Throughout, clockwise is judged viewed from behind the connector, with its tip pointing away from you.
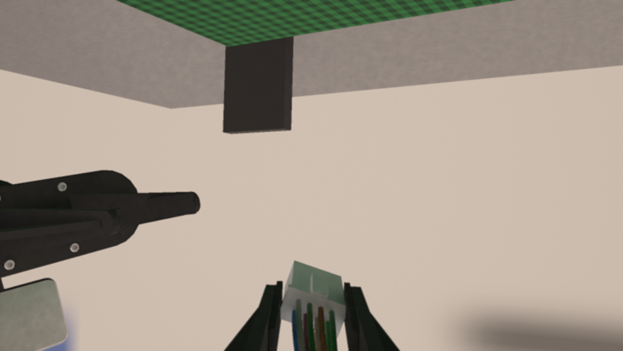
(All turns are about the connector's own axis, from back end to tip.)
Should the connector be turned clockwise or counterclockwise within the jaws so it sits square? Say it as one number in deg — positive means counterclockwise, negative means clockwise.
18
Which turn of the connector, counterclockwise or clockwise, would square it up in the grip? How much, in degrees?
18° counterclockwise
